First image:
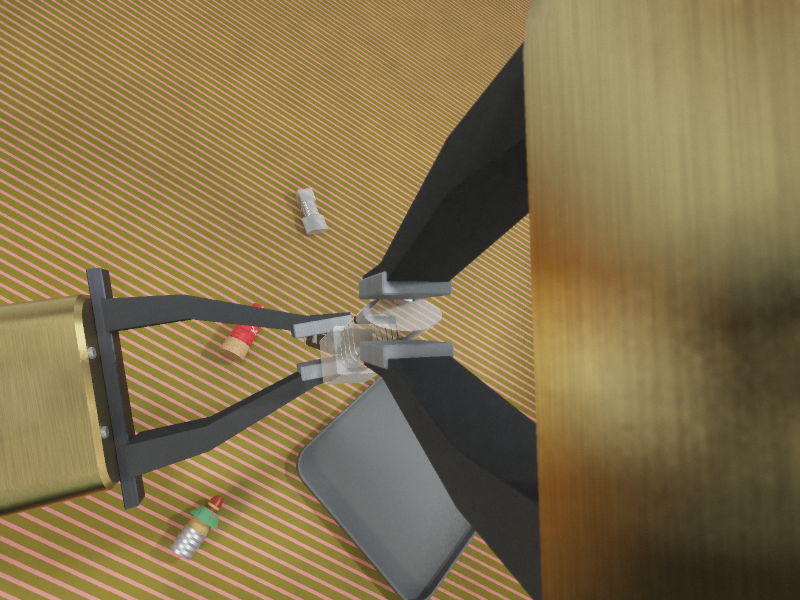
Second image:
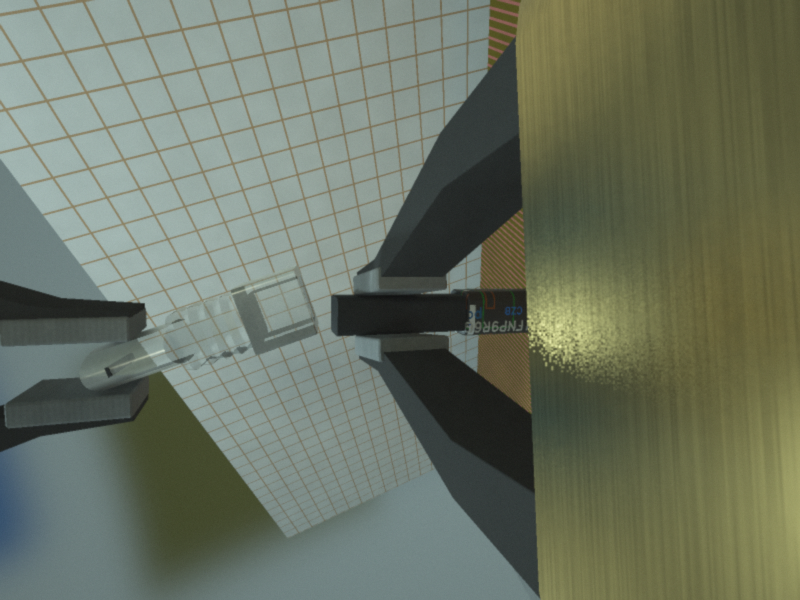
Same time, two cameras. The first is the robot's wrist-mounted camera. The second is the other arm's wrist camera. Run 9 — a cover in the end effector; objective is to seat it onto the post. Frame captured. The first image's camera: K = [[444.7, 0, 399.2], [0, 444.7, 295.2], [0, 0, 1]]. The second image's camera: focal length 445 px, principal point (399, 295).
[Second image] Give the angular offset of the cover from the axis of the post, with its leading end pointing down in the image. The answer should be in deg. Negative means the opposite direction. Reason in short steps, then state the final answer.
Leading end at (307, 297)
50 mm back along its center line: (152, 350)
If it were straight, that would be at (130, 300)
The difference has a component of 51.9 px down in the image
At about 3.35 px/mm, that's 51.9 / 3.35 = 15.5 mm
Its rear end leans asin(15.5 / 50) = 18° that way, so its leading end points up in the image
=> -18
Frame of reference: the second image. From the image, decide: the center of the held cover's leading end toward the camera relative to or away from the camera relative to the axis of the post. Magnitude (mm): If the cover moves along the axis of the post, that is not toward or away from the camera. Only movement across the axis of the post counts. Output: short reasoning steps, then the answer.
The second image: leading end at (307, 297), post at (334, 315)
The first image: leading end at (343, 361), post at (359, 343)
Let g be the gap along the axis, d the offset away from the second image's camera, and s the offset downward in the second image
s ≈ -6.1 mm
In the second image it looks 8.4 mm out along the axis: 0.98 g + 0.18 d = 8.4
In the first image it looks -6.0 mm out along the axis: 0.25 g + 0.91 d - 0.32 s = -6.0
Solving: g = 10.7 mm, d = -11.7 mm
=> Toward, 11.7 mm
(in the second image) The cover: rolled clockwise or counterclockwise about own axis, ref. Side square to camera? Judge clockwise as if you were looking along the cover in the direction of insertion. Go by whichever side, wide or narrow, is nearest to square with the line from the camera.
Clockwise
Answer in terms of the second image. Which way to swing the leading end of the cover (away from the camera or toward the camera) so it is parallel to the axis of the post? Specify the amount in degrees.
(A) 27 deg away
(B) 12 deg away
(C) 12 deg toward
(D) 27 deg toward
B
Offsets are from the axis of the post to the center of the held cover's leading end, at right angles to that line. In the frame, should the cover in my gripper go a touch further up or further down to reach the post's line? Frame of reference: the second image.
down
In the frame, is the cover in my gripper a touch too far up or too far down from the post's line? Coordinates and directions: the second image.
up
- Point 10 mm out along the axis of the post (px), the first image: (364, 344)
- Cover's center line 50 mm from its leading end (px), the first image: (388, 325)
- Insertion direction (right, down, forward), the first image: [-0.33, 0.06, 0.94]
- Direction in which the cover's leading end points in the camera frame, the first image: [-0.44, 0.38, 0.81]
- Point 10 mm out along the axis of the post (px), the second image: (305, 315)
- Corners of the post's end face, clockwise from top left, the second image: (330, 294), (337, 298), (337, 337), (330, 330)
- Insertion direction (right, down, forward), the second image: [0.95, -0.01, 0.32]
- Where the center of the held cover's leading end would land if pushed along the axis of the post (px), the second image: (340, 297)
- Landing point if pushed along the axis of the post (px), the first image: (338, 359)
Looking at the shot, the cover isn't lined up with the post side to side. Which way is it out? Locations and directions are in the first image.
Left
